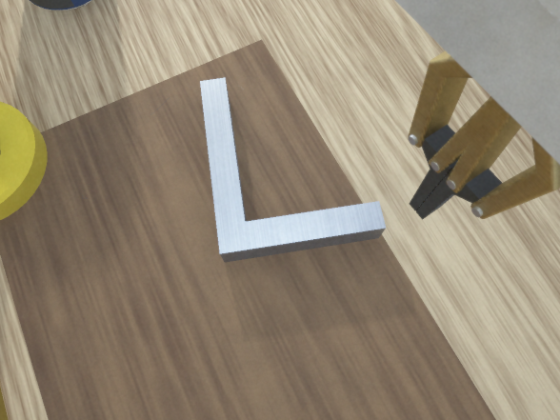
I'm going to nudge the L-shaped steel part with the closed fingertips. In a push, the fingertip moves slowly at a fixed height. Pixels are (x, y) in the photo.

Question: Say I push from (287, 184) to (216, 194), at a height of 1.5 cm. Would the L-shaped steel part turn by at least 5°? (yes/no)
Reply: no

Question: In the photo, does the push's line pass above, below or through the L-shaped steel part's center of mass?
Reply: Through it

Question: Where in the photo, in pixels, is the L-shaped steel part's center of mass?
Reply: (259, 191)
